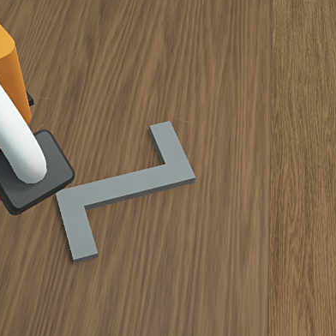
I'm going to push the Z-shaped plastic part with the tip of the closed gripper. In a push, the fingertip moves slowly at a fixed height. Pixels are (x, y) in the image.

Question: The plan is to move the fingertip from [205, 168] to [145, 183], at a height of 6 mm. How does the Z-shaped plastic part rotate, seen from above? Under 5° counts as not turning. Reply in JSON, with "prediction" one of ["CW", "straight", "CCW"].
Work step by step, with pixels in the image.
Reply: In the image, it goes mostly left.
The center of mass is at [125, 187].
The push's line passes through the center of mass.
Pushing left, through the center of mass, slides it with almost no turn.
Answer: {"prediction": "straight"}
